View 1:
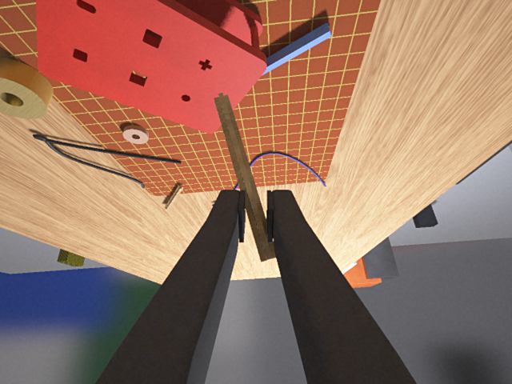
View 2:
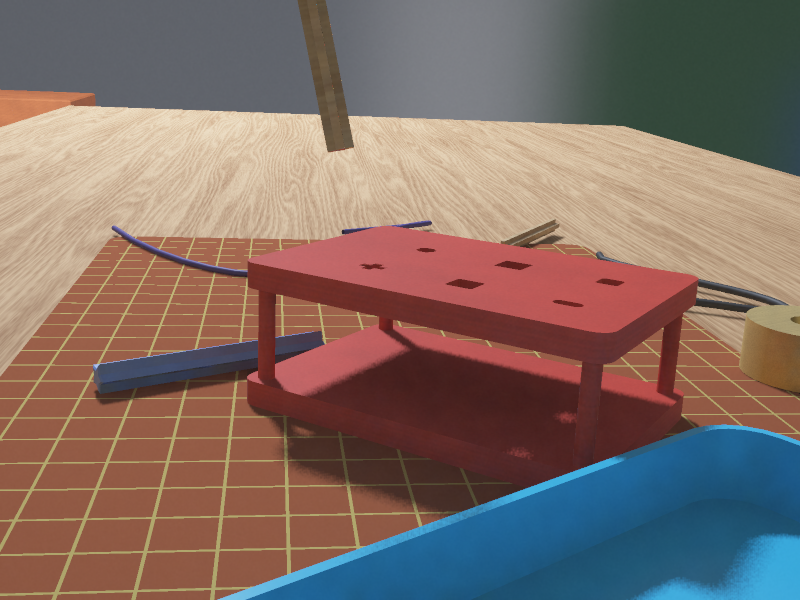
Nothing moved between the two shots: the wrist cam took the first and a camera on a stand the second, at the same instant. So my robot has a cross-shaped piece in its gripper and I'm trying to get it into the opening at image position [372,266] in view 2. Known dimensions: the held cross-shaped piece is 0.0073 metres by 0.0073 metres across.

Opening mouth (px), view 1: (205, 65)
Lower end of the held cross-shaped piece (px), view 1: (220, 97)
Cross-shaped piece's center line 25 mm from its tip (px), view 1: (233, 140)
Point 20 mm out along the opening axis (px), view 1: (204, 90)
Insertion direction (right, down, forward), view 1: [-0.06, -0.90, 0.44]
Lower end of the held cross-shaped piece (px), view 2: (341, 150)
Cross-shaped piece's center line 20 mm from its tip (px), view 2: (326, 75)
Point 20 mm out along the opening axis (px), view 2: (375, 197)
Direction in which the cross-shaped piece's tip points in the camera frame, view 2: [0.19, 0.98, 0.12]
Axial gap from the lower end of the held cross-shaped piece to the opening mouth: 34 mm
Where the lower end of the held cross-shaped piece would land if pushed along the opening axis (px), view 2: (337, 271)
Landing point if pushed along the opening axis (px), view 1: (220, 52)
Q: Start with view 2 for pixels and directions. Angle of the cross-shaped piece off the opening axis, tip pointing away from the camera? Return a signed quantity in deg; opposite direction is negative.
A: -9
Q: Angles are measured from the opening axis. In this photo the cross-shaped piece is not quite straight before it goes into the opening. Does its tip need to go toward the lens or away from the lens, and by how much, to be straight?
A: Away from the lens, 9°
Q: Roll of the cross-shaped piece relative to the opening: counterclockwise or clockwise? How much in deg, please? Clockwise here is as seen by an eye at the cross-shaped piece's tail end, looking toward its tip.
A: 35° counterclockwise
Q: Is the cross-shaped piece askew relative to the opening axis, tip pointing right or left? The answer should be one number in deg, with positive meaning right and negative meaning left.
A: 13
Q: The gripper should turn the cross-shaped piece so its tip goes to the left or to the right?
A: So the tip goes to the left.
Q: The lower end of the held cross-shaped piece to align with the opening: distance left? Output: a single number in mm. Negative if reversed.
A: -10
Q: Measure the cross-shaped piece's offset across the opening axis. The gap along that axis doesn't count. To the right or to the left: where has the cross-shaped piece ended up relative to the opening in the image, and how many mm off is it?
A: To the left, 10 mm
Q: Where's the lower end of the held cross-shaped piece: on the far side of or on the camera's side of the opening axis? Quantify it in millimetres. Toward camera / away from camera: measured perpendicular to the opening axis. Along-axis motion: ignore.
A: 7 mm to the camera's side
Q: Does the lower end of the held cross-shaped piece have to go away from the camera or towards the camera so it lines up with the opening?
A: Away
